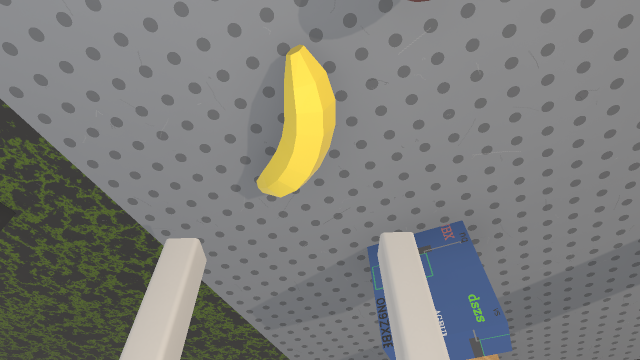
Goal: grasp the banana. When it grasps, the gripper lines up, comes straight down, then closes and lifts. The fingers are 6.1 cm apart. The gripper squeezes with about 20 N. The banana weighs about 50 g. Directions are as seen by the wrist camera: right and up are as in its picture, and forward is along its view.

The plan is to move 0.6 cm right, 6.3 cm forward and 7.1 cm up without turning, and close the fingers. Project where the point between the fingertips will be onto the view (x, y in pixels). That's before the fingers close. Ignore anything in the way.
(311, 90)

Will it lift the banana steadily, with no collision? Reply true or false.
false
